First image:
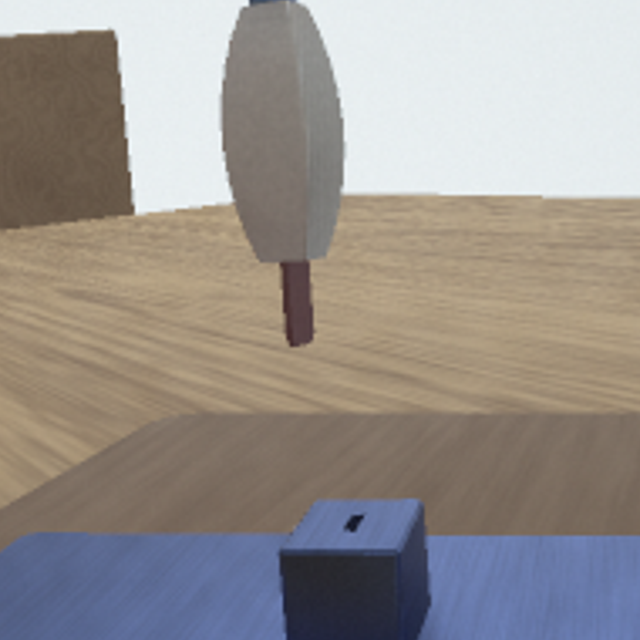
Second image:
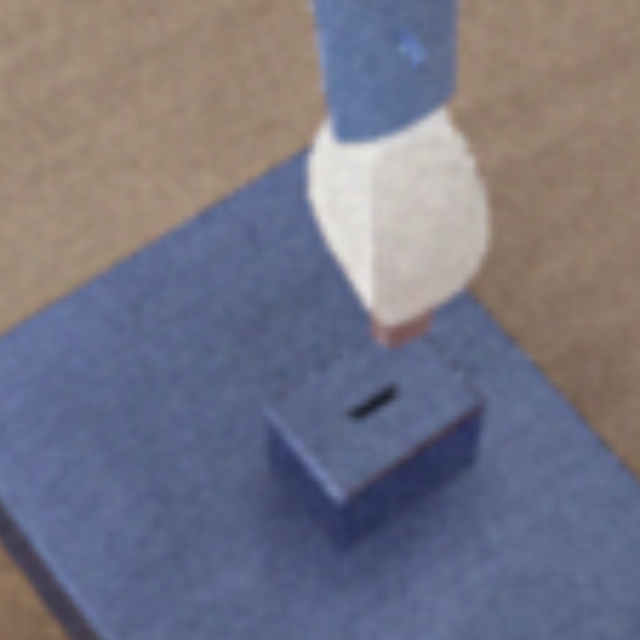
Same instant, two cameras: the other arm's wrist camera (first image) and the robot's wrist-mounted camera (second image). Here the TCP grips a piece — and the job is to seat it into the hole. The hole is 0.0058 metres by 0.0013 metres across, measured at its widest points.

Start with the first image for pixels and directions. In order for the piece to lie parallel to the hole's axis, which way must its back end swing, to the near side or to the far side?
near side
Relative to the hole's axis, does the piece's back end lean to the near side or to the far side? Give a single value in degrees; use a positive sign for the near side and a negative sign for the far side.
-5
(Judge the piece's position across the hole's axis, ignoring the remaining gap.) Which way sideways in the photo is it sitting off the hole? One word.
left
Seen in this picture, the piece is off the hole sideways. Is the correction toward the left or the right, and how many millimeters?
Toward the right, 4 mm
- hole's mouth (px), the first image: (353, 522)
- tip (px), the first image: (299, 345)
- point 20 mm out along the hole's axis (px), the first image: (337, 324)
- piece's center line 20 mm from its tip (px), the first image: (284, 142)
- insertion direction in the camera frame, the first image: [0.09, 0.99, 0.14]
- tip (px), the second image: (406, 336)
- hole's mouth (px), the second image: (375, 403)
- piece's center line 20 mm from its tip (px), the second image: (400, 210)
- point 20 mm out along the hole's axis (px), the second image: (381, 284)
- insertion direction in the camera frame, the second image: [-0.02, 0.44, 0.90]
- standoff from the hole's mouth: 18 mm
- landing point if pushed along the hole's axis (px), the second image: (399, 440)
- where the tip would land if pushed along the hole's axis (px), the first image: (314, 521)
